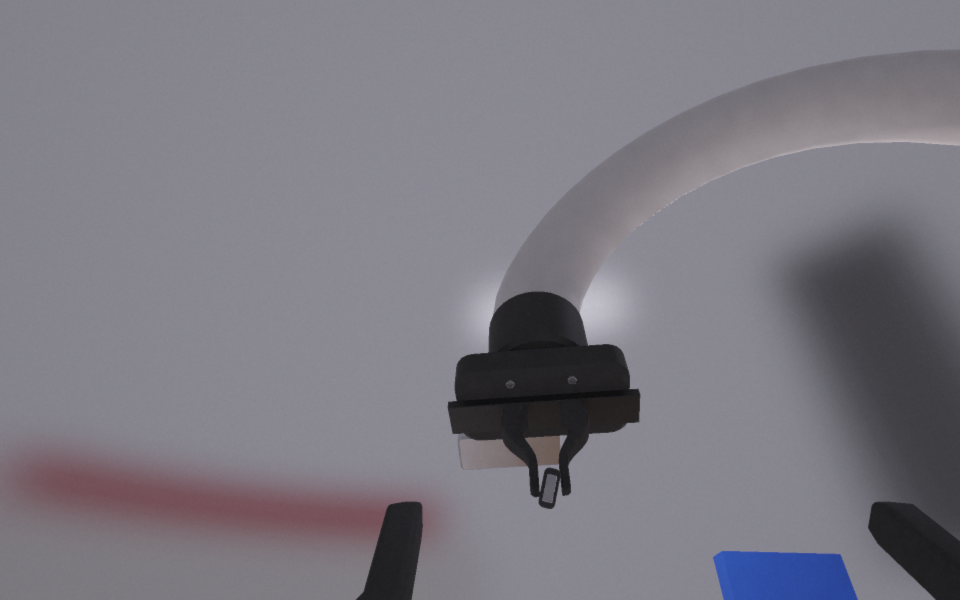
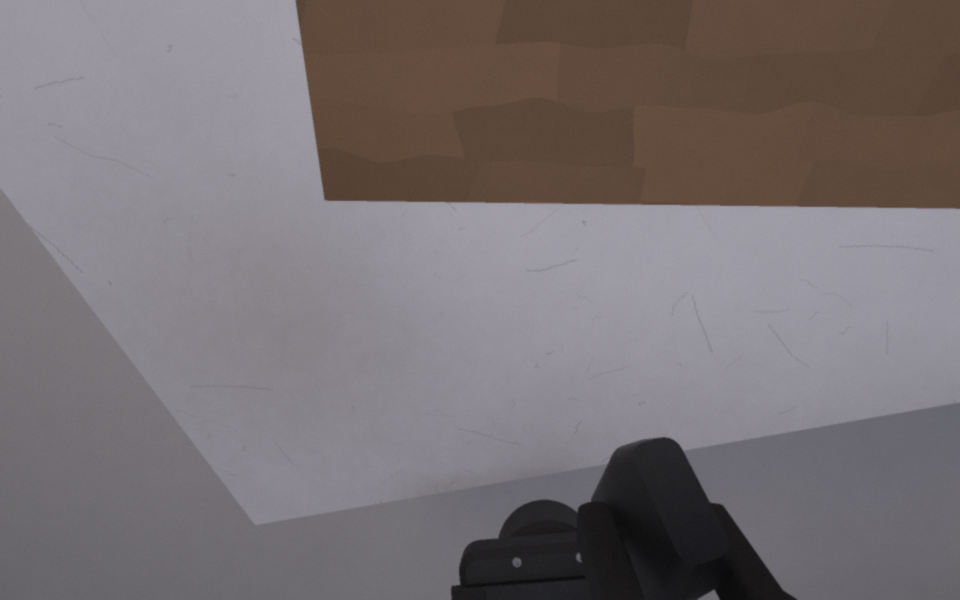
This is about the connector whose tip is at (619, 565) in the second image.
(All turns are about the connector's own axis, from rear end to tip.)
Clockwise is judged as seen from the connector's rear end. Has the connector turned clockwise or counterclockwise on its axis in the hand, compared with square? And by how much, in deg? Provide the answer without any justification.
17° counterclockwise
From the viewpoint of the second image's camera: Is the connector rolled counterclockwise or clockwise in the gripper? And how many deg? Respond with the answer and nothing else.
17° counterclockwise
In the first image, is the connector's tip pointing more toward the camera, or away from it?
toward
